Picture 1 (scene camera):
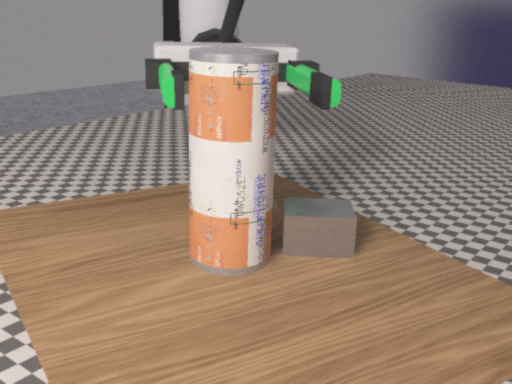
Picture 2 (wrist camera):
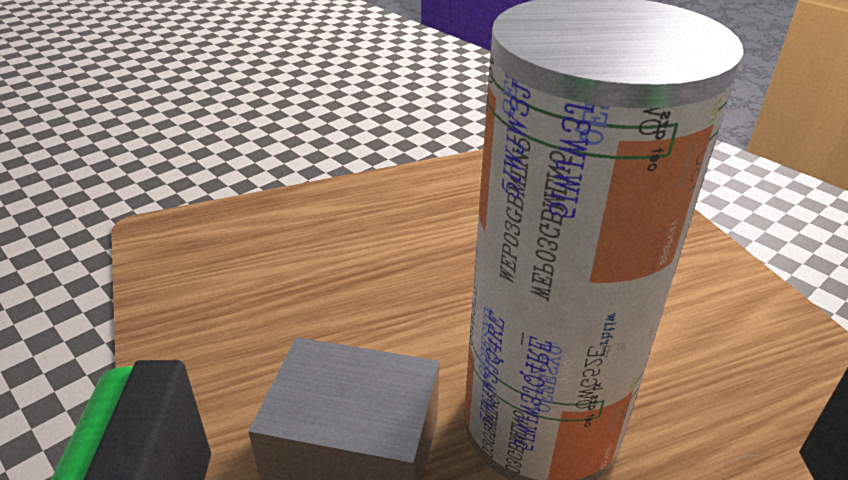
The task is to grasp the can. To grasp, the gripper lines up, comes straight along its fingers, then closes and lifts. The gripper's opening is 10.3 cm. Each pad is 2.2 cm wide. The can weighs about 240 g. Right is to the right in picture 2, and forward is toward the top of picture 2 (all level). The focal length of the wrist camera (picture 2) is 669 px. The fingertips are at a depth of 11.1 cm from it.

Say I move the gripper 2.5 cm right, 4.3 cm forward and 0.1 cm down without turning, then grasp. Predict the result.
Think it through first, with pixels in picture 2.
Open fingertips: (368, 253) and (838, 253)
Their height above the table: 9.6 cm
Way in: clear.
Between the pads: nothing. They close 0.3 cm short of it.
Answer: The fingers miss it, and close on air.
